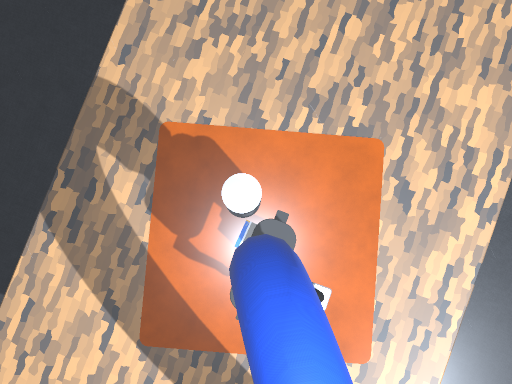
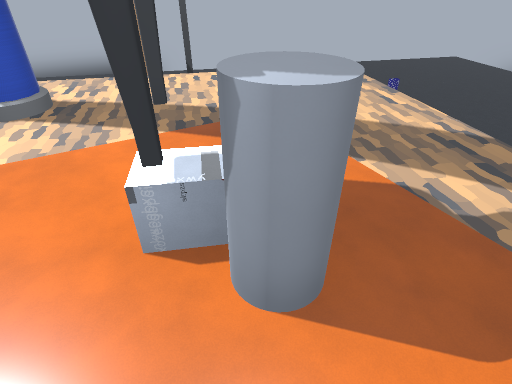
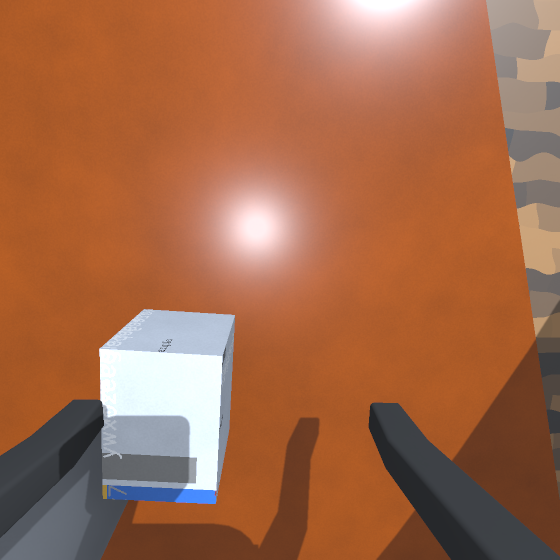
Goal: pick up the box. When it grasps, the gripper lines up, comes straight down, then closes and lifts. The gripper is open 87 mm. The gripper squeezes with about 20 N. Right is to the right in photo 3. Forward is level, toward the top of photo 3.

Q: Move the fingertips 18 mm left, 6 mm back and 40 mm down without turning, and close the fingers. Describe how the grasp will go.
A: It's held firmly, and lifts cleanly.

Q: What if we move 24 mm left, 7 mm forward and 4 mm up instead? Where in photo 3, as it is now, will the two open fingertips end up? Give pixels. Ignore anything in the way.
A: (17, 400) and (297, 403)

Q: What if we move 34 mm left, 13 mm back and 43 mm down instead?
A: (69, 387) and (268, 389)

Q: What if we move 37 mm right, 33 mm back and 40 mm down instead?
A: (231, 430) and (425, 432)

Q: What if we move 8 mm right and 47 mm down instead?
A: (166, 356) and (362, 359)
